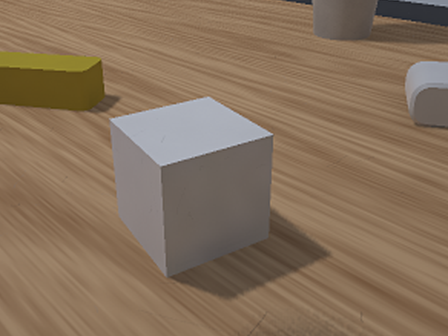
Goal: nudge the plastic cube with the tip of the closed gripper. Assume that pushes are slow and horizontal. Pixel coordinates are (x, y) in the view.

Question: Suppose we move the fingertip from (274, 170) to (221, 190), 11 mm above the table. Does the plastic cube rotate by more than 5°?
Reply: No

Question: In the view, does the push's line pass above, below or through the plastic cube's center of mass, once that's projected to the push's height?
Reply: Through it

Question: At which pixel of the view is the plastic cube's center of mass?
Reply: (189, 178)

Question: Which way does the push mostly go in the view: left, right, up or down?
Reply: left
